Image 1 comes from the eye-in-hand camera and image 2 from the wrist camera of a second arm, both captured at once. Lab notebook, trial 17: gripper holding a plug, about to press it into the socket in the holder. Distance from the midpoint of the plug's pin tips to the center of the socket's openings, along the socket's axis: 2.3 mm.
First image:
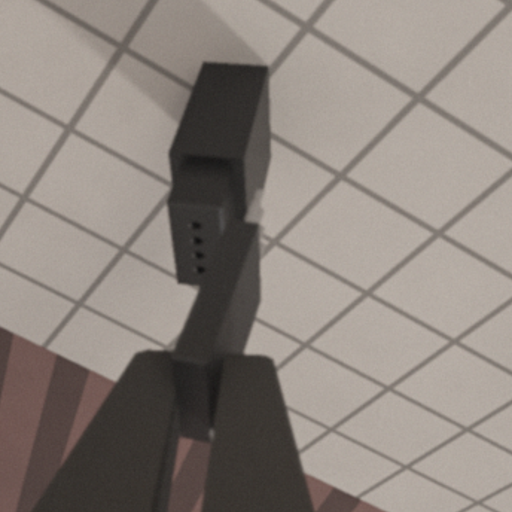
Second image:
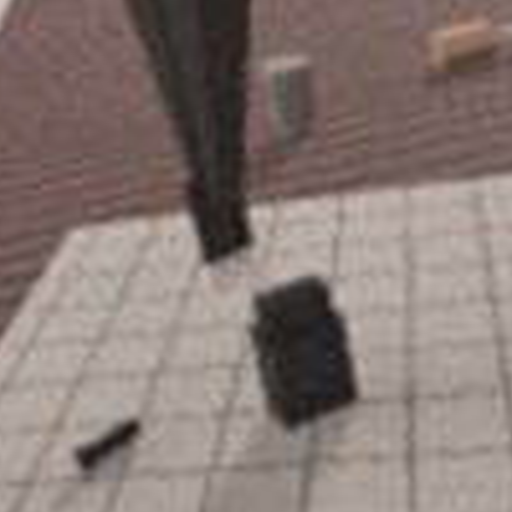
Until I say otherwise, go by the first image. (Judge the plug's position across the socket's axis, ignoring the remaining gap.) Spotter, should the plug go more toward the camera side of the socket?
No
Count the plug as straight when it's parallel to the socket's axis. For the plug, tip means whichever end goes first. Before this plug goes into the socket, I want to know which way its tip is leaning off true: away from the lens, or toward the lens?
Away from the lens
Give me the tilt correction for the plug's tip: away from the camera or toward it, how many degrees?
Toward the camera, 3°
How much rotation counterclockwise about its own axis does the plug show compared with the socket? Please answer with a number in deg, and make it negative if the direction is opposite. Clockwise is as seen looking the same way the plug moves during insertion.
0
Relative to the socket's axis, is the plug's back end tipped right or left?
Left
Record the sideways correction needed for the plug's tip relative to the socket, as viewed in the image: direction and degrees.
Left, 6°
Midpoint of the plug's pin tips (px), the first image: (260, 219)
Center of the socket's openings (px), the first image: (198, 248)
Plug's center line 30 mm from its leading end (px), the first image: (202, 377)
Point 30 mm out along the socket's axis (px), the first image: (149, 413)
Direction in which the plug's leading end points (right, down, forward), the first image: [0.21, -0.50, 0.84]
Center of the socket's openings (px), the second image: (290, 289)
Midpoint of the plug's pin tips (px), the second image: (236, 281)
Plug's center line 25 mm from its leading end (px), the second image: (216, 204)
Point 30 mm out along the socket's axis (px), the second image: (270, 188)
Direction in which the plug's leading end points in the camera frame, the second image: [0.23, 0.88, 0.42]
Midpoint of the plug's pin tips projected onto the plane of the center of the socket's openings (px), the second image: (238, 288)
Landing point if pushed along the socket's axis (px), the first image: (262, 208)
